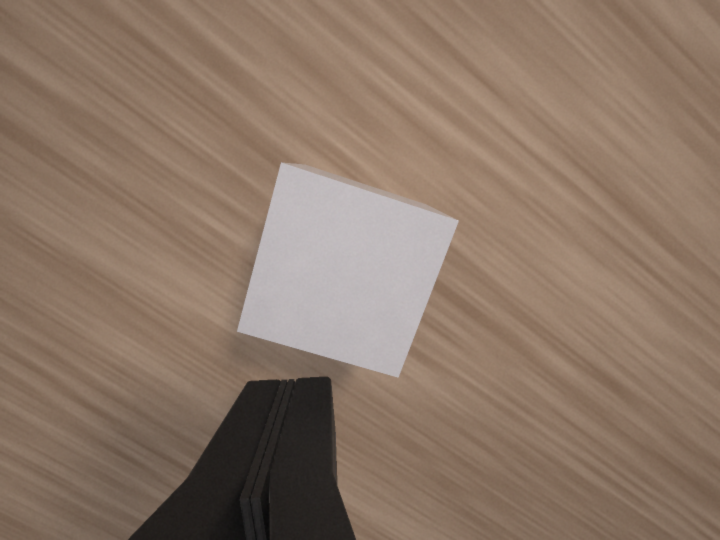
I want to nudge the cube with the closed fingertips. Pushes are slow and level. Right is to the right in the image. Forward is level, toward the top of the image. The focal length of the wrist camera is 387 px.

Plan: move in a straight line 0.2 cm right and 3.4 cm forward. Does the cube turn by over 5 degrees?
Yes.

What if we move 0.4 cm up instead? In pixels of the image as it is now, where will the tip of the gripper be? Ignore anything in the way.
(289, 419)

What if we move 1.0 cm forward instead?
(289, 371)
